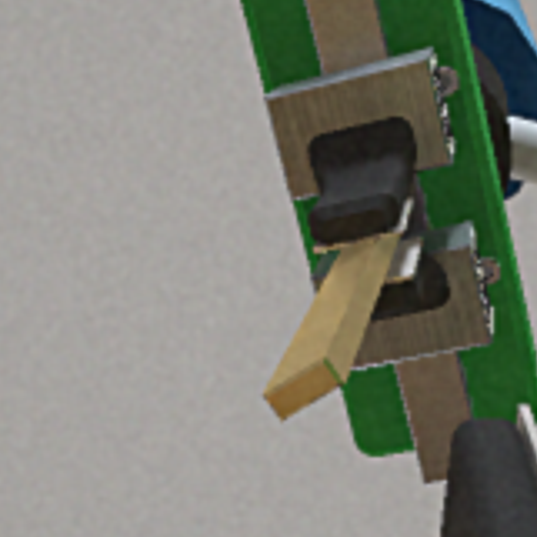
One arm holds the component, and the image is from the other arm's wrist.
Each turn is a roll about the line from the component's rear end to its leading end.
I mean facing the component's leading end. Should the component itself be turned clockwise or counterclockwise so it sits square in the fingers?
clockwise

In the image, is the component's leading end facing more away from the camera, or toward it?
toward

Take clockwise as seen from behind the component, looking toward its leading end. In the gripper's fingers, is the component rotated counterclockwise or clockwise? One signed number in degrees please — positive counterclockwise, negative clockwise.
-21
